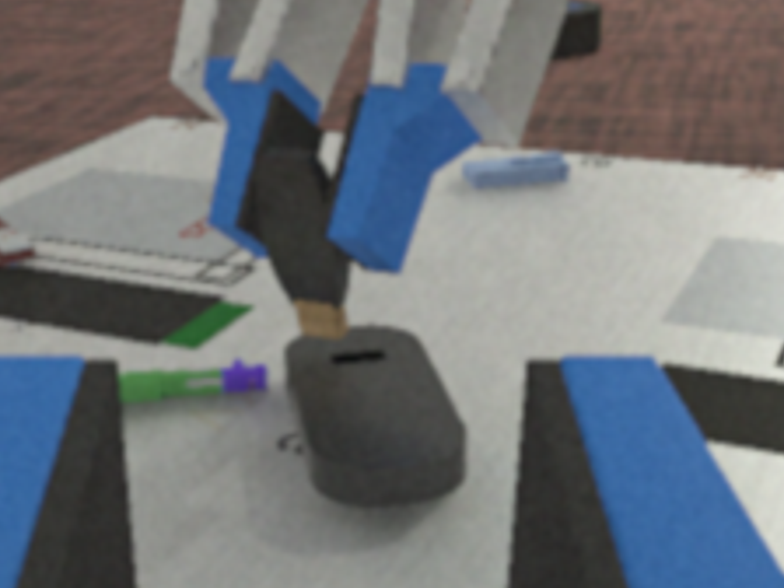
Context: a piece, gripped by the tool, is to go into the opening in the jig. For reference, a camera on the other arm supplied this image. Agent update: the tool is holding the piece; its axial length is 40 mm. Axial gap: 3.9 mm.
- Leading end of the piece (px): [324, 331]
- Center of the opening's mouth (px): [358, 357]
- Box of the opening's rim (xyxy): [329, 349, 387, 365]
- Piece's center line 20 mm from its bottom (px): [307, 245]
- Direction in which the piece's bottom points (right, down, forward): [0.18, 0.85, 0.50]
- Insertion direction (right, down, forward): [0.04, 0.93, 0.37]
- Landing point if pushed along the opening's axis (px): [325, 348]
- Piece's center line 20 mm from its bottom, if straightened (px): [320, 238]
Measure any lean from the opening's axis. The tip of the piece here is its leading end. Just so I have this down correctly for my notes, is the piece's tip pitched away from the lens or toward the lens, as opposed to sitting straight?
Away
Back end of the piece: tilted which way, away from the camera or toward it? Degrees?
Toward the camera, 9°
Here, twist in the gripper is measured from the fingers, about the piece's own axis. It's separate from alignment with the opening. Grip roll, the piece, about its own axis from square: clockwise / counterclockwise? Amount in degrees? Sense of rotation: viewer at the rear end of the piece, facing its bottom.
Unclear from this view: somewhere between 28° clockwise and 6° counterclockwise. A closer look or another angle would help.
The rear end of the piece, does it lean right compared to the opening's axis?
No
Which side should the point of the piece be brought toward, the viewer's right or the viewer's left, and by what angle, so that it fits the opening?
The viewer's left, 8°
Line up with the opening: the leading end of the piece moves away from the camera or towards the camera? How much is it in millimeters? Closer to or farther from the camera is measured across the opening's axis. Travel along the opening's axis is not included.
5 mm towards
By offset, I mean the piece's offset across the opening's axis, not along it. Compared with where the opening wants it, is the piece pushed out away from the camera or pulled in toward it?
Pushed out
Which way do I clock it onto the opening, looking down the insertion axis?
Counterclockwise
